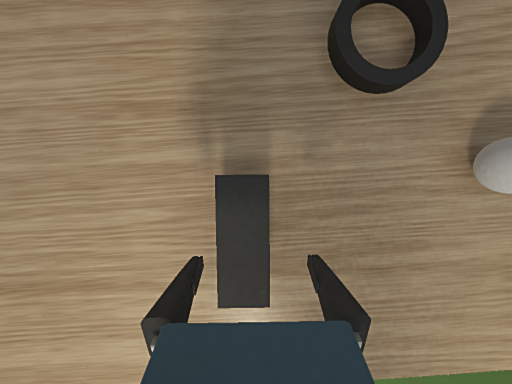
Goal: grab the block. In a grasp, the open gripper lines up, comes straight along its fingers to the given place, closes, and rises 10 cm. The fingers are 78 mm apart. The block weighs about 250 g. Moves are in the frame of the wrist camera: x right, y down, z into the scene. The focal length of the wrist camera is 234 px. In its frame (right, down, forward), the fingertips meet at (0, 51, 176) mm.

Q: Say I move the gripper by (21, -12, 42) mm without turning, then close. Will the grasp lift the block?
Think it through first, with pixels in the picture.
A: Open fingertips: (235, 235) and (319, 234)
Their height above the table: 33 mm
Way in: a finger hits the block at (232, 257).
Answer: No.
